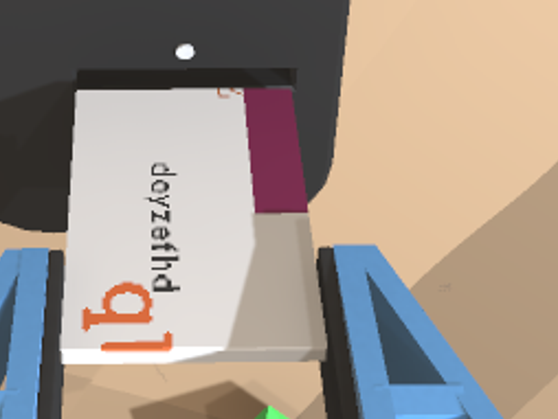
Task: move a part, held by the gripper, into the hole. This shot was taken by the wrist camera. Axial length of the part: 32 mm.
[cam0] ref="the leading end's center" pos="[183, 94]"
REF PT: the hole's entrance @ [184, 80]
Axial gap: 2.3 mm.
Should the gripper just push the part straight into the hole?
Yes. It's lined up and straight, so slide it straight in.

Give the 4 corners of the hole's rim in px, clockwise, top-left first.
[75, 72], [293, 70], [292, 88], [76, 90]

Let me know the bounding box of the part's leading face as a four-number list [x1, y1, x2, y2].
[76, 87, 290, 102]

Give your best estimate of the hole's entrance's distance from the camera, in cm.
14.3 cm

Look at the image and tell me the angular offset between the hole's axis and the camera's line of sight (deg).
45 degrees

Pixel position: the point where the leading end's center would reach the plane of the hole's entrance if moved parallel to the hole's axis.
[183, 79]

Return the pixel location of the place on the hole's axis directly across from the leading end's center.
[185, 95]
